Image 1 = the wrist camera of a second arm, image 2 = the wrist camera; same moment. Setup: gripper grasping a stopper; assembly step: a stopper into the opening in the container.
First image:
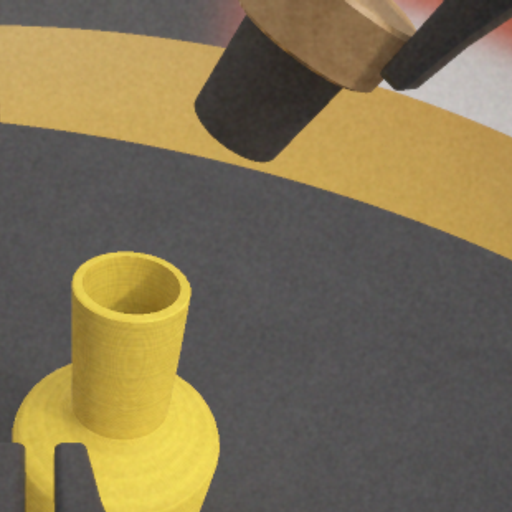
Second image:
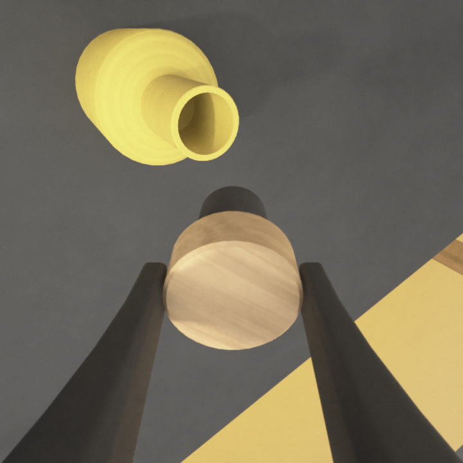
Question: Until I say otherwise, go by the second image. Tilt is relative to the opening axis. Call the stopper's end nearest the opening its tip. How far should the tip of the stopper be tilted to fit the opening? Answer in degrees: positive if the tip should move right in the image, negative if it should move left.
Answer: -28°
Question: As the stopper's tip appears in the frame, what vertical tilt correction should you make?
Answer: Tip tilted down
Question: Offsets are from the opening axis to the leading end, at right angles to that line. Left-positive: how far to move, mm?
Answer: -9.5 mm
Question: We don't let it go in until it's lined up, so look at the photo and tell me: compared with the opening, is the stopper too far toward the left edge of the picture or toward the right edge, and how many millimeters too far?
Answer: Toward the left edge, 9.5 mm
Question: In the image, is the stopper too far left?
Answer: Yes
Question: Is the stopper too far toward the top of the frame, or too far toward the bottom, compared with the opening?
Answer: Too far toward the bottom
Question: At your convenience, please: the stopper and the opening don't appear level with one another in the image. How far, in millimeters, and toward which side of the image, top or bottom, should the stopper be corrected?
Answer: Toward the top, 21.8 mm
